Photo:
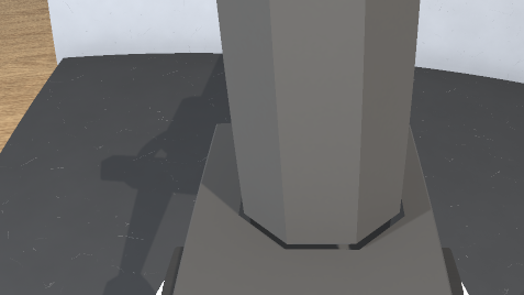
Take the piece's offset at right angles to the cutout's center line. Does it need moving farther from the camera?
Yes.

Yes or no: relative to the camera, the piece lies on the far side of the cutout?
No
